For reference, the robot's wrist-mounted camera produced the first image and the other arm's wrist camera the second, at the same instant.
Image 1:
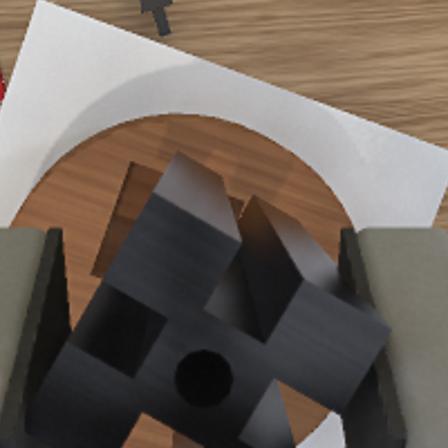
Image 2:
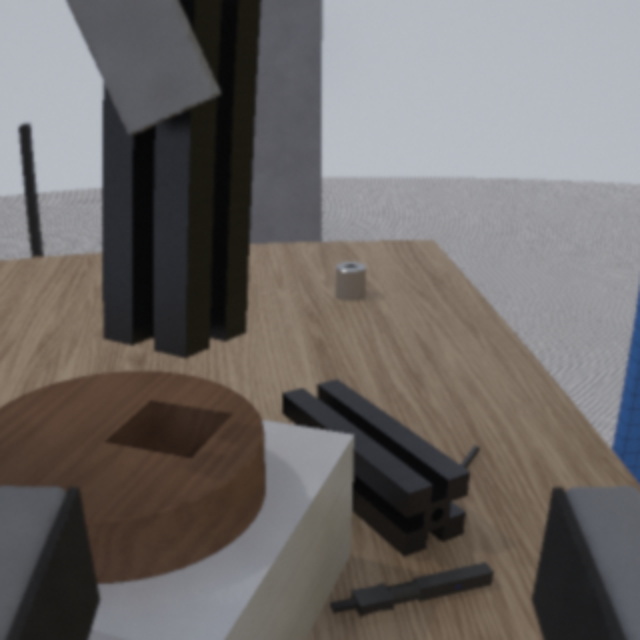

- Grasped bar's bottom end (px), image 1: (202, 244)
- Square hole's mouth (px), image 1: (167, 238)
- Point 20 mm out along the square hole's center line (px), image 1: (172, 255)
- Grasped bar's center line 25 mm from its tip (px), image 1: (202, 264)
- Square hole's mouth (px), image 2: (169, 427)
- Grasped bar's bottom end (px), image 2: (175, 335)
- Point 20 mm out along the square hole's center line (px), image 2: (164, 369)
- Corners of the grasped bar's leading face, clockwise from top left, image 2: (103, 339), (167, 316), (246, 333), (185, 358)
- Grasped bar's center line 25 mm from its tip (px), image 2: (176, 251)
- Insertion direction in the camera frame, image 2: [0.00, 0.87, 0.49]
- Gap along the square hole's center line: 33 mm
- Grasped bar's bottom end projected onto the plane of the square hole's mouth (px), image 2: (183, 436)
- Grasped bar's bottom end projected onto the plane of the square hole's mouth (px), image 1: (191, 217)
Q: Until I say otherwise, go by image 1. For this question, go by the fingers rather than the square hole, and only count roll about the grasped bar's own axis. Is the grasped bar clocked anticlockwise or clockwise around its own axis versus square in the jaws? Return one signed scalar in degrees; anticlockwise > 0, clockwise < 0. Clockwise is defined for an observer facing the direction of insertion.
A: -30
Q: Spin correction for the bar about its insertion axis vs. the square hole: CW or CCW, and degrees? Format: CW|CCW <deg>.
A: CCW 10
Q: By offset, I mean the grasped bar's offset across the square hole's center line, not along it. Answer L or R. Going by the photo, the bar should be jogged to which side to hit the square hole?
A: L
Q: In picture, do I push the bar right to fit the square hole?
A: No
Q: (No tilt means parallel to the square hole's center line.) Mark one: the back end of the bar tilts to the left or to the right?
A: left
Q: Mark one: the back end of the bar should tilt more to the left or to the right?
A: right
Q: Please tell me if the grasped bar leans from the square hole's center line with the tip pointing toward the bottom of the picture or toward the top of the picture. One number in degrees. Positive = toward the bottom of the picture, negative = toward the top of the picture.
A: 3
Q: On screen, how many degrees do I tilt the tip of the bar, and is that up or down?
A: 3°, up
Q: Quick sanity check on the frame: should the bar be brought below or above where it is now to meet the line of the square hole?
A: Below
